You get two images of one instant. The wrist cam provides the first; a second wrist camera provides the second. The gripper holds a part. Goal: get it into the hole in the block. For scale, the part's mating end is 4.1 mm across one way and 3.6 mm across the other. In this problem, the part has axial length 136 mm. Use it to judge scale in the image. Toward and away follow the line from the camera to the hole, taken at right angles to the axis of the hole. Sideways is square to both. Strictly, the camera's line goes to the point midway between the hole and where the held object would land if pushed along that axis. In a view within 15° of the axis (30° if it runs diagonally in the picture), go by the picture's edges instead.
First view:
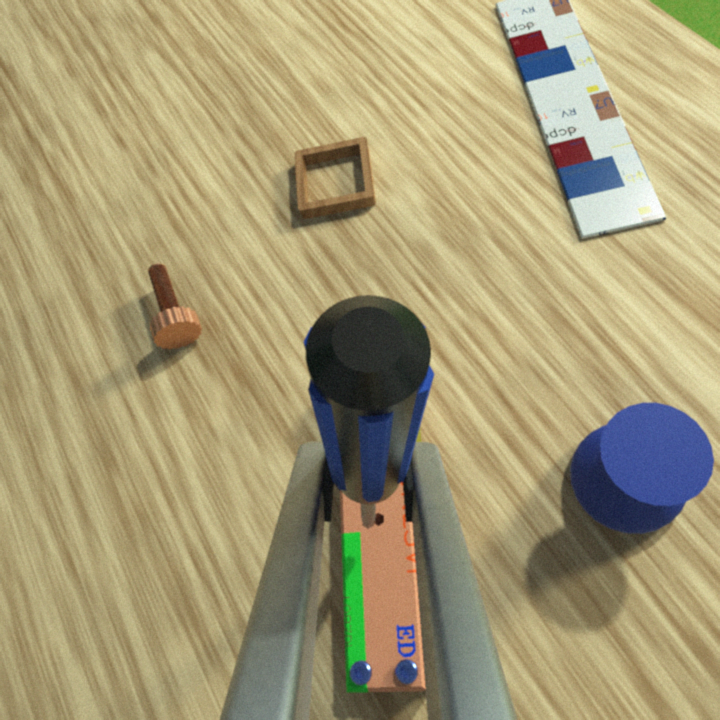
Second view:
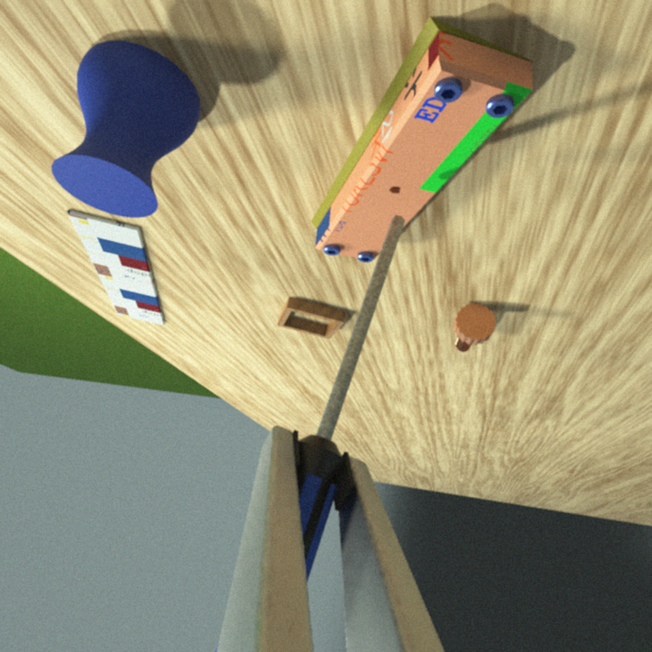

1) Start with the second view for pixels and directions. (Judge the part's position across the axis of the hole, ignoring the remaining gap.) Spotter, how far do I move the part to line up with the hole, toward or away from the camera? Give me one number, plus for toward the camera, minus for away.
-2 mm

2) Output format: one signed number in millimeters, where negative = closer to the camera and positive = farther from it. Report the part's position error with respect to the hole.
-2

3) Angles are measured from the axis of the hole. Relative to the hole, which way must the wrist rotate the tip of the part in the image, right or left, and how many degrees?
Left, 14 degrees

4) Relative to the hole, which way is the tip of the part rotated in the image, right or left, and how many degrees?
Right, 14 degrees

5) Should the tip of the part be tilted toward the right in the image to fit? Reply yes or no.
no

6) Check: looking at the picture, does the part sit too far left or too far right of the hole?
Too far right

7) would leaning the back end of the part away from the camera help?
yes

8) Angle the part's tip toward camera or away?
toward

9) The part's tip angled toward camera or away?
away
